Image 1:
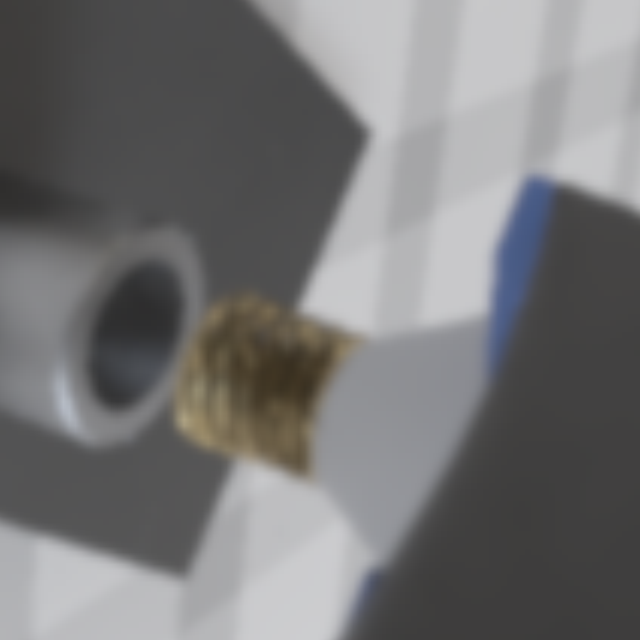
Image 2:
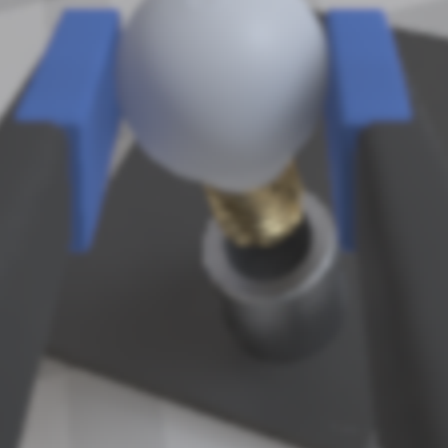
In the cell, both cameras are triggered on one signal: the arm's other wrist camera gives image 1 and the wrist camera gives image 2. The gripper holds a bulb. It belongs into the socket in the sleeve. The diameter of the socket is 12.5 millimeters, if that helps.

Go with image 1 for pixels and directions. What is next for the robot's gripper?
It's lined up and straight, so push it straight in.
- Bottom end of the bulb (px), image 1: (219, 366)
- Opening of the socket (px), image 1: (137, 335)
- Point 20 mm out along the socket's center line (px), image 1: (363, 417)
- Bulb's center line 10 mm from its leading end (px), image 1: (333, 407)
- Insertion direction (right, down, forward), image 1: [-0.89, -0.31, 0.33]
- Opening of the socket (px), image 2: (267, 238)
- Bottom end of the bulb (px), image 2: (259, 206)
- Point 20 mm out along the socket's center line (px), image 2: (242, 146)
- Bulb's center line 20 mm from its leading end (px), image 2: (232, 107)
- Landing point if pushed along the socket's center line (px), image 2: (268, 239)
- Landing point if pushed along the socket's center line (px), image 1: (137, 336)
